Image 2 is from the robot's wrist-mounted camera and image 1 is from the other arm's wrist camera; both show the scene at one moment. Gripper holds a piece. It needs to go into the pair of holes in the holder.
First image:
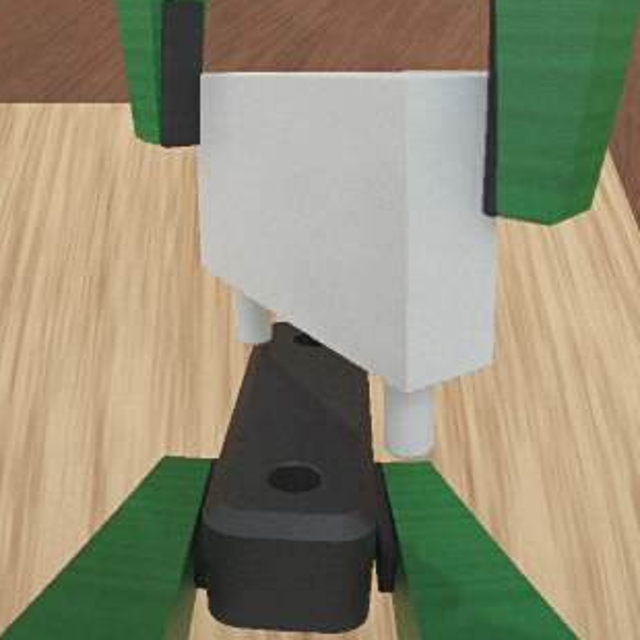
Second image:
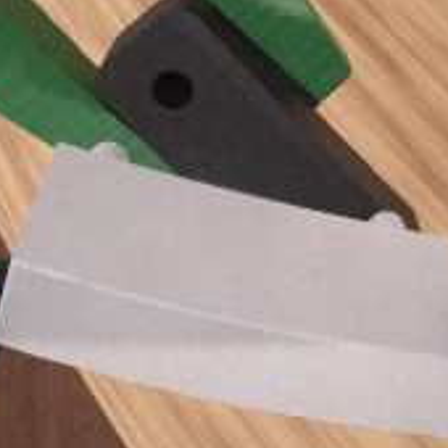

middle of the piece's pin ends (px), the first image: (318, 387)
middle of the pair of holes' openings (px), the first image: (304, 395)
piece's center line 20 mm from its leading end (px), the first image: (314, 244)
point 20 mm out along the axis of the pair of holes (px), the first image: (307, 259)
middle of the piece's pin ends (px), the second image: (249, 195)
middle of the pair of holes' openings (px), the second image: (268, 189)
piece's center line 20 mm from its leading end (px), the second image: (256, 267)
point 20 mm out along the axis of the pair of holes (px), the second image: (269, 259)
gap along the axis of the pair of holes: 2.4 mm
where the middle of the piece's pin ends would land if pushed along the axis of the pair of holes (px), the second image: (249, 188)
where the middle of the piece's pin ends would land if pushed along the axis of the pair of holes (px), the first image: (317, 403)
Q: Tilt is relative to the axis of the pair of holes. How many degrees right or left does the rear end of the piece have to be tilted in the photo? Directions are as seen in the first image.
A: 3° right.
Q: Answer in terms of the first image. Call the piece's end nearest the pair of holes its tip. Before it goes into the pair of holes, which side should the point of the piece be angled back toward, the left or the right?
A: It should be angled back toward the left.
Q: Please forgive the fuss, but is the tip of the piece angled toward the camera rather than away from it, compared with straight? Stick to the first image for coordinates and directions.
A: Yes
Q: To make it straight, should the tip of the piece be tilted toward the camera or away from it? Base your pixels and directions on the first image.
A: The tip should be tilted 2° away from the camera.
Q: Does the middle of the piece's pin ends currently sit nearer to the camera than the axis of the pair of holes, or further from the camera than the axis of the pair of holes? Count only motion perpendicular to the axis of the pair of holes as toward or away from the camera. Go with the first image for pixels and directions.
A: nearer
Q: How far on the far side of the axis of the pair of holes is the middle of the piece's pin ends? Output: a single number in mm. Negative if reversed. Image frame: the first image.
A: -2.1
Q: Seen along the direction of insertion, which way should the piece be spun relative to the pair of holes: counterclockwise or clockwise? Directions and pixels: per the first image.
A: It should be spun clockwise.
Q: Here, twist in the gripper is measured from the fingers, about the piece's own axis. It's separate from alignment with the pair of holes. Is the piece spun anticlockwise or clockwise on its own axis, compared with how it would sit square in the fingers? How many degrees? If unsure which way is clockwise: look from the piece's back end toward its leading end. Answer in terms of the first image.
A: clockwise, 16°
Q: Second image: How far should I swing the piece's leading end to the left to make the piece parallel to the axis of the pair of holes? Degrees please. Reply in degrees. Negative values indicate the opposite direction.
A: -3
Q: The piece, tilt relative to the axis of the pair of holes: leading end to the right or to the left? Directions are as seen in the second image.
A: left
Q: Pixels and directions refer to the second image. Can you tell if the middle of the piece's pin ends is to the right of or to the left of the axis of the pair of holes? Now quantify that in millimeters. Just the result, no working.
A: left, 2.7 mm
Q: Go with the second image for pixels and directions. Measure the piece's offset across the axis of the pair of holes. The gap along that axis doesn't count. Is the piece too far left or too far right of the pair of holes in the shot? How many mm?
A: Left, 2.7 mm
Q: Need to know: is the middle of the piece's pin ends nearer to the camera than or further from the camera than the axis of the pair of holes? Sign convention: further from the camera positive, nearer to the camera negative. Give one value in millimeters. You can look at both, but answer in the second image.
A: -0.2
